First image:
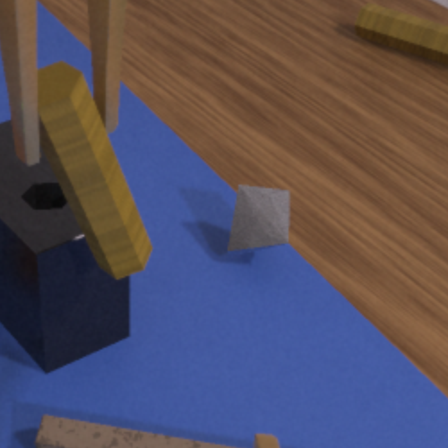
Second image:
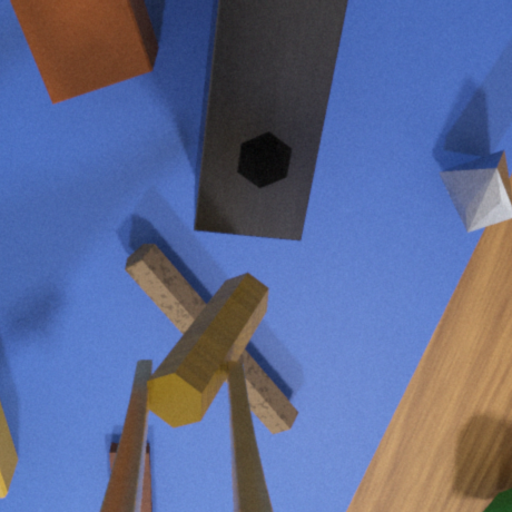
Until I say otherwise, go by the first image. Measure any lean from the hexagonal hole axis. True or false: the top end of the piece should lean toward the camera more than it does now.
False
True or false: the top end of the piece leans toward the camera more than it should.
True
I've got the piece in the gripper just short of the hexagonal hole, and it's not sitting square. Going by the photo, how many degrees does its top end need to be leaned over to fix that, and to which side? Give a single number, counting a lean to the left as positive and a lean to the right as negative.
-17.2°
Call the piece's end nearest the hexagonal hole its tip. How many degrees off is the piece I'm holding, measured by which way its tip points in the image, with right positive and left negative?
17.2°
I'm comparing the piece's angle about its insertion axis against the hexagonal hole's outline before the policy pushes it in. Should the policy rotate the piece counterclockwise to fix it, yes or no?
No.
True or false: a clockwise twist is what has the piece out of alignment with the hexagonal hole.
False
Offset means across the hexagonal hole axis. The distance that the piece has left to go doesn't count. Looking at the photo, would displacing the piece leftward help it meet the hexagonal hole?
Yes
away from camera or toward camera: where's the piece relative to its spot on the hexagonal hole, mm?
toward camera, 33.1 mm
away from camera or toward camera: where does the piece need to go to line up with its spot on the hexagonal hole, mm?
away from camera, 33.1 mm
